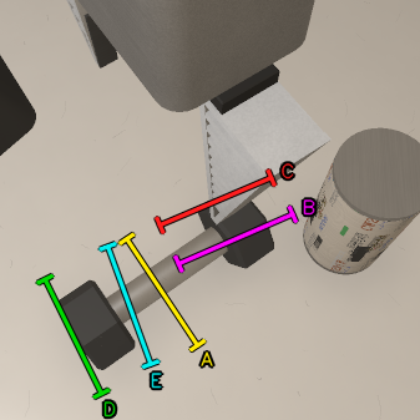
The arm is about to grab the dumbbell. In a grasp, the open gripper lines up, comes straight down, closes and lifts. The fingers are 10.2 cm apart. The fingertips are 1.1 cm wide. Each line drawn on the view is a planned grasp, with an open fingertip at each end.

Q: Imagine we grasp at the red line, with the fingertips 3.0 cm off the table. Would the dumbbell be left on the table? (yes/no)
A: yes
